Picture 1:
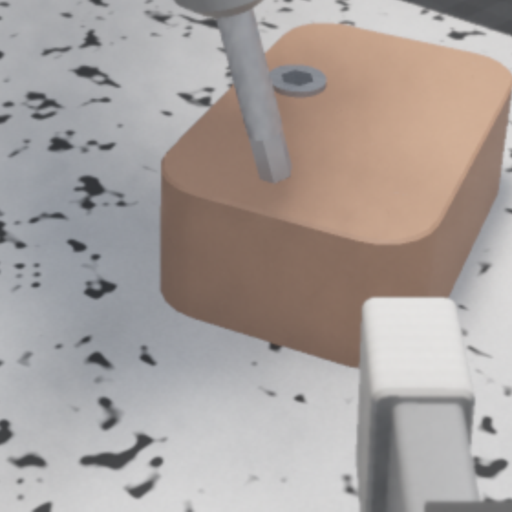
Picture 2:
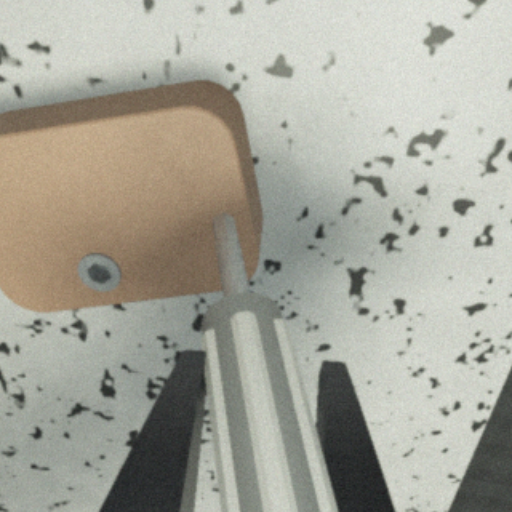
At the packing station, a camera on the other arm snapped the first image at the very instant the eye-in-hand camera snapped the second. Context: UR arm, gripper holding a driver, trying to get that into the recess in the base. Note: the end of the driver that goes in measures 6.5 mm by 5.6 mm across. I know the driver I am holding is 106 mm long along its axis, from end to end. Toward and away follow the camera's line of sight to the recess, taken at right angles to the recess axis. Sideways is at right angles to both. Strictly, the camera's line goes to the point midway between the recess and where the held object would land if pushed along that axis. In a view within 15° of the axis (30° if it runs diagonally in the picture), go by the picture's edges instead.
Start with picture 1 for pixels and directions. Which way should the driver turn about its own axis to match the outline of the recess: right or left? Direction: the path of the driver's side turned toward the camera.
Right

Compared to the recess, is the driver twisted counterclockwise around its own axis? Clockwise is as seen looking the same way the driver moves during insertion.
No

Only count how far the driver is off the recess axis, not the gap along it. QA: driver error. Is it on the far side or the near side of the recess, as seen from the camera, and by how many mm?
Near side, 42.6 mm

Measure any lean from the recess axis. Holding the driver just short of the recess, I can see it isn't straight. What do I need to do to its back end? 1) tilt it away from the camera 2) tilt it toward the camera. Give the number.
1

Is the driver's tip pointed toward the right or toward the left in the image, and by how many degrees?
Toward the right, 14°
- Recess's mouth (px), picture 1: (297, 77)
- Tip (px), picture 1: (276, 174)
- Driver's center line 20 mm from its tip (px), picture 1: (252, 83)
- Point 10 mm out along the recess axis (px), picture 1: (299, 35)
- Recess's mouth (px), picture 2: (99, 273)
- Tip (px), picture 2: (223, 221)
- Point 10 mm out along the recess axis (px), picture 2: (89, 291)
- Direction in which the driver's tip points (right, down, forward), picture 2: [-0.19, -0.73, 0.66]
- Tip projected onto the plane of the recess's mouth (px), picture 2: (223, 217)
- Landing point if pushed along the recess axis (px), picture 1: (275, 184)
